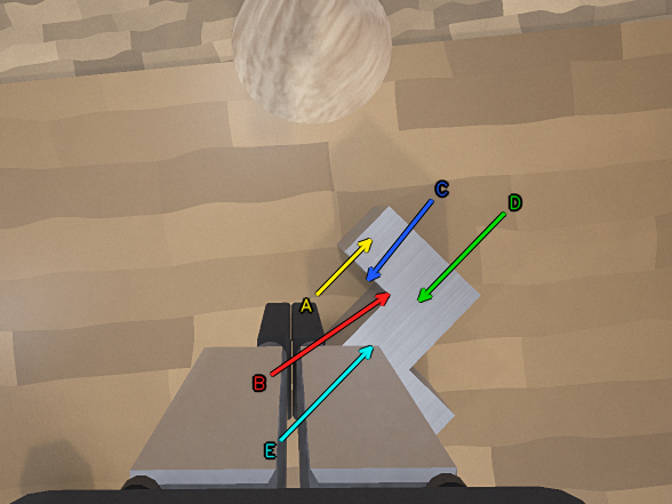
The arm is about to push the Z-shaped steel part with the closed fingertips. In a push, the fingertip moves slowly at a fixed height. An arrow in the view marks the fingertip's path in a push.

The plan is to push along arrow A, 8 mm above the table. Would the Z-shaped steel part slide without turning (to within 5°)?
No.
